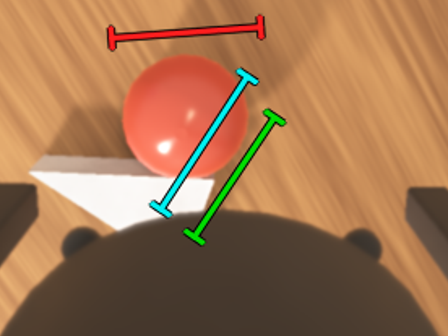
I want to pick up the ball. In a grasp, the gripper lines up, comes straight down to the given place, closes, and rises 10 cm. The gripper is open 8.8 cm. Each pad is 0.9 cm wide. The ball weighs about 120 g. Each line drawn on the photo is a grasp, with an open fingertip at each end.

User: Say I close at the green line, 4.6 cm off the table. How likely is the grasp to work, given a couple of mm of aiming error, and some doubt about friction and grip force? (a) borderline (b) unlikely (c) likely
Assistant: b
